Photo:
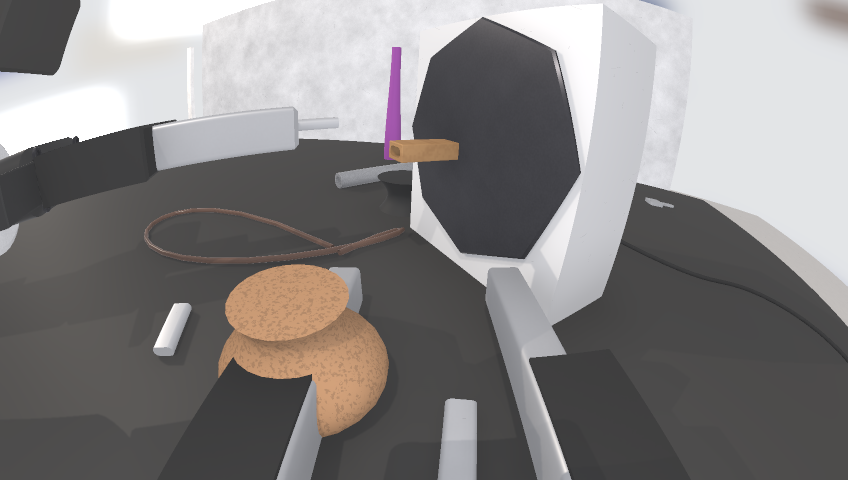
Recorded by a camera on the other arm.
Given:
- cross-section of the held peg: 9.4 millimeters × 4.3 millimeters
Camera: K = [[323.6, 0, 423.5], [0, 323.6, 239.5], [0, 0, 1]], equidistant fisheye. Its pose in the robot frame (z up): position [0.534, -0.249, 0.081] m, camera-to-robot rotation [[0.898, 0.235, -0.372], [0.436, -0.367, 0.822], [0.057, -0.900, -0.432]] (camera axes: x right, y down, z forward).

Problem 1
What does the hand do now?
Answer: Shift the held peg 13.5 mm toward the bottom of the picture and 5.6 mm to the near side. Then slide it straight in.

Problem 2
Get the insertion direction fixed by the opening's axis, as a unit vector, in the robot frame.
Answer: [0.56, 0.83, 0.00]

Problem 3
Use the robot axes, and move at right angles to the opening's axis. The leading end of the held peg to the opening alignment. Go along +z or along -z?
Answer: -z

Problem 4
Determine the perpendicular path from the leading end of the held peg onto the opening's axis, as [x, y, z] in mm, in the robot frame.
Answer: [6.2, -4.1, -12.5]

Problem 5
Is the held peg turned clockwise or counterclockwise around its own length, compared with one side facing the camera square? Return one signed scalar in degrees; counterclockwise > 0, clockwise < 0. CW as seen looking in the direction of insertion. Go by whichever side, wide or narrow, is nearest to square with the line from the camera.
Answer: -3

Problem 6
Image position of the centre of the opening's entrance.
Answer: (395, 151)

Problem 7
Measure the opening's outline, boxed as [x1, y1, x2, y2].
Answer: [390, 145, 400, 157]

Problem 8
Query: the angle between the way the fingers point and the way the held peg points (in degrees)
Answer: 0 degrees

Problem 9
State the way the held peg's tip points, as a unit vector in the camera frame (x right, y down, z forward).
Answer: [0.86, -0.17, 0.48]

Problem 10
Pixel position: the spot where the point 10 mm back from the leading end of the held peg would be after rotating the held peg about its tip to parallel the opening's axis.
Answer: (312, 124)

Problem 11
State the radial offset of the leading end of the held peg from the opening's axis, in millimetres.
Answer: 14.6 mm
